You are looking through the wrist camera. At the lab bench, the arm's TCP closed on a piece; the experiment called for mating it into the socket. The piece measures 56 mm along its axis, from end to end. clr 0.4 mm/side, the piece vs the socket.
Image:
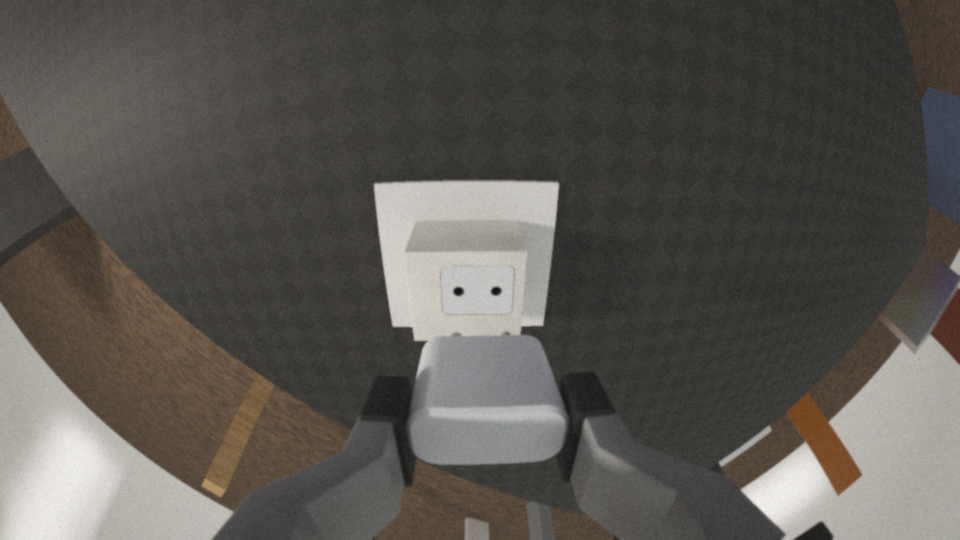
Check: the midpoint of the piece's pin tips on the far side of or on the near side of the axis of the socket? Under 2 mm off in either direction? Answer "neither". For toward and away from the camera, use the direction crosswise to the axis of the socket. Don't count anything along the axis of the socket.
near side
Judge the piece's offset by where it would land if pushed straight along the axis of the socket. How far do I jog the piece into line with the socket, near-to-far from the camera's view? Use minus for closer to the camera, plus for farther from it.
+8.0 mm
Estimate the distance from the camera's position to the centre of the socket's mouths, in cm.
17.7 cm
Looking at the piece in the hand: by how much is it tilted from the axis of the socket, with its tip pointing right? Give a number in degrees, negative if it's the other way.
-1
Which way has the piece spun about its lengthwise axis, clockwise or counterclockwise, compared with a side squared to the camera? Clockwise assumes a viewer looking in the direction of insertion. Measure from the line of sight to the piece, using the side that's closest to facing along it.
clockwise
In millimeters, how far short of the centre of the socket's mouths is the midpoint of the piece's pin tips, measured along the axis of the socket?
44.6 mm
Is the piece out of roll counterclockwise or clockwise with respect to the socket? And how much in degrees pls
0°
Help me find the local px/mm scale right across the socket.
2.0
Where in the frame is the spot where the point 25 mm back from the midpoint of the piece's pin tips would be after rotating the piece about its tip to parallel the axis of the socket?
[483, 383]
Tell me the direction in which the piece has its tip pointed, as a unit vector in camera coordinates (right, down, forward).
[-0.03, -0.30, 0.95]
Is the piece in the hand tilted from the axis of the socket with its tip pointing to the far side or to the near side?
far side
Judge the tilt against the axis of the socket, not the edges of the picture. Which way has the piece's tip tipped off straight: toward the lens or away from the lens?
Away from the lens, by 12°.
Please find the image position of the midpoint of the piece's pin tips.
[481, 336]
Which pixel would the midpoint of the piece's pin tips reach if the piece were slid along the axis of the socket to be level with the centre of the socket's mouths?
[478, 277]
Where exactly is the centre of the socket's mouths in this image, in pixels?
[477, 291]
